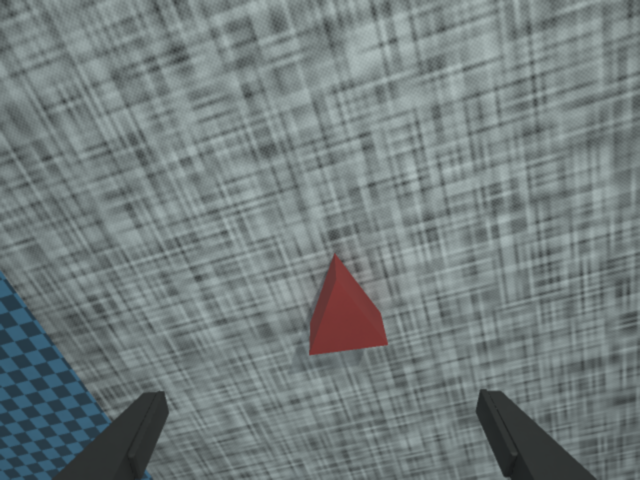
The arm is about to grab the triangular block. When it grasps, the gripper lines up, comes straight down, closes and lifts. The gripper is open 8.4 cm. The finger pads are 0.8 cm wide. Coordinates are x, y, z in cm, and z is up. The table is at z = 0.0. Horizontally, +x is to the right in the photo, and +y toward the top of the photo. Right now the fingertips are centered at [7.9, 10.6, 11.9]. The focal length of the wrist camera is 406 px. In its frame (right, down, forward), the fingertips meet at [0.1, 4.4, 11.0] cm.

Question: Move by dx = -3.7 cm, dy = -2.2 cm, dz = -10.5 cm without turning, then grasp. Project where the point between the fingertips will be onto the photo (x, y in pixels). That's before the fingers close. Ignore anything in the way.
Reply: [250, 276]

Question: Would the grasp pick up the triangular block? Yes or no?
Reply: No

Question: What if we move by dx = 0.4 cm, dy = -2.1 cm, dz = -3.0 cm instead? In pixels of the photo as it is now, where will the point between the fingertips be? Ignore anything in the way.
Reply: [331, 380]

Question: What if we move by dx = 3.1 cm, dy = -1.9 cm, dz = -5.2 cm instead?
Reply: [396, 335]
